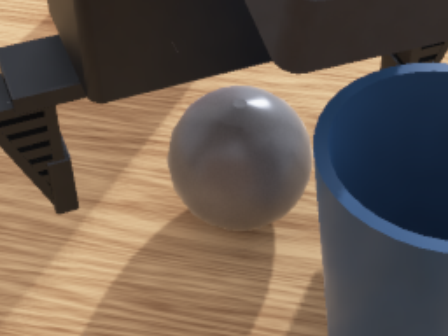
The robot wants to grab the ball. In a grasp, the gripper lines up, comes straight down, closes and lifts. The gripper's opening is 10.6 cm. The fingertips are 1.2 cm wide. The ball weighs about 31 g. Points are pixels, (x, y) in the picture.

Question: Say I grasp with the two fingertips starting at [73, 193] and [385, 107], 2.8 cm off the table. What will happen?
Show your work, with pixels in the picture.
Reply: Way in: clear.
The fingers overlap it by 1.8 cm from their tips.
Width at the pads: 4.4 cm
Once gripped, the pads press on it about 10° from head-on.
Weight: about 31 g
Center of mass: [240, 158], 0.1 cm horizontally from the middle of where it's gripped
The pads can hold that.
Answer: It's held firmly, and lifts cleanly.
